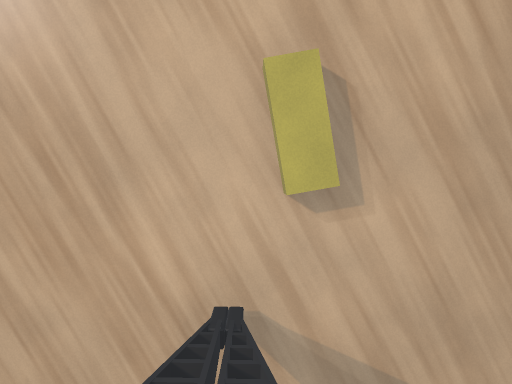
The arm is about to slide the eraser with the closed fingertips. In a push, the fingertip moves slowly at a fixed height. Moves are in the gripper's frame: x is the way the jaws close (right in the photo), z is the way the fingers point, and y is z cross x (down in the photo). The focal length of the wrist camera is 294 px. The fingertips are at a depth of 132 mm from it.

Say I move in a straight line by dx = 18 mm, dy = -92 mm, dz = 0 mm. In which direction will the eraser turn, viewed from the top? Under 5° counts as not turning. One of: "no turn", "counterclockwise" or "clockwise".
clockwise
